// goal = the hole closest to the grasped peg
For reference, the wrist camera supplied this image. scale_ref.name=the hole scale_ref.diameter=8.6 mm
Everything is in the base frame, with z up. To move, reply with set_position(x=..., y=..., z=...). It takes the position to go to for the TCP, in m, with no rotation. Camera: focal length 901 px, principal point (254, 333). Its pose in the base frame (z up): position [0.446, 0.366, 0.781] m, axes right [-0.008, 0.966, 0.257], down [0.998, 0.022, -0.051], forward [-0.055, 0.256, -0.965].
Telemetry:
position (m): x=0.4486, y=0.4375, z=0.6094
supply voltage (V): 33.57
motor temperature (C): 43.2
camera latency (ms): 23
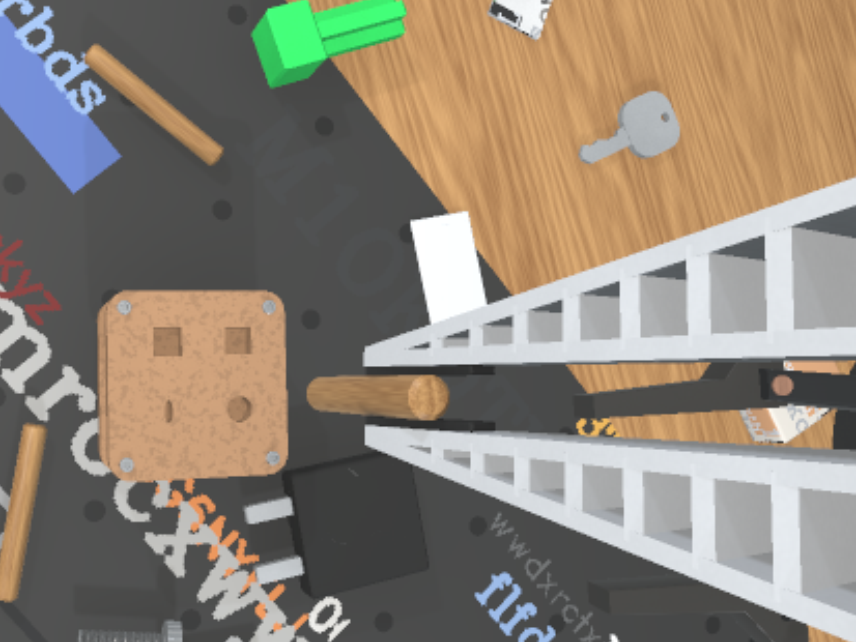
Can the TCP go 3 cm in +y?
set_position(x=0.4486, y=0.4675, z=0.6094)
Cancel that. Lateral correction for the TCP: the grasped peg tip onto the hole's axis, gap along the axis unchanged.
set_position(x=0.4548, y=0.4374, z=0.6094)
